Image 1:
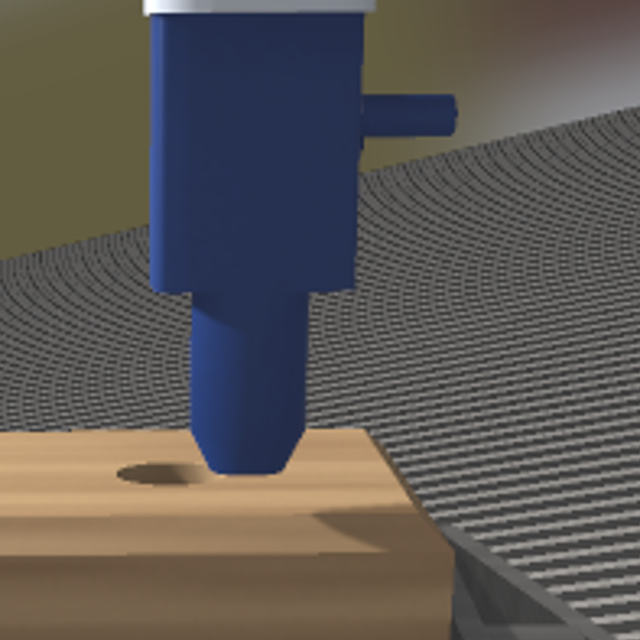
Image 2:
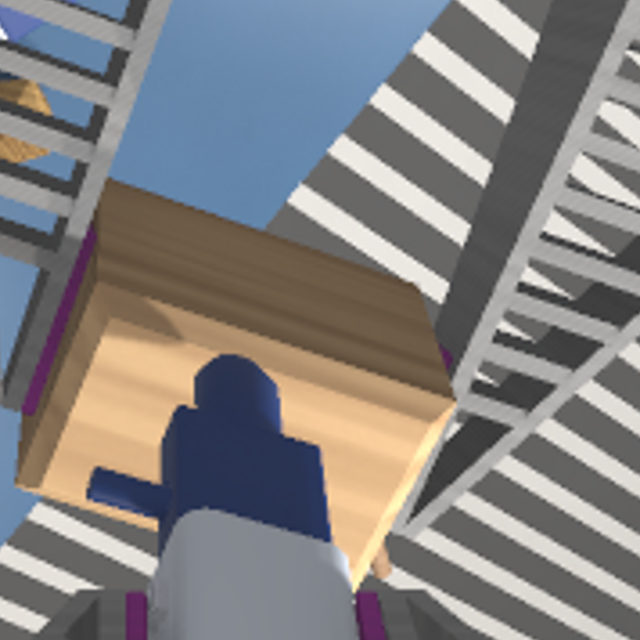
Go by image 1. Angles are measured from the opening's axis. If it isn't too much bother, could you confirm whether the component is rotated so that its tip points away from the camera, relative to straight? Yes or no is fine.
No
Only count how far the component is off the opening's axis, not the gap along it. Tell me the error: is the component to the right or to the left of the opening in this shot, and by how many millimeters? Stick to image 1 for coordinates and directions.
To the right, 5.7 millimeters
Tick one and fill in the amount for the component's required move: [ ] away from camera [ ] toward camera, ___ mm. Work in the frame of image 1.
Away from camera, 9.4 mm
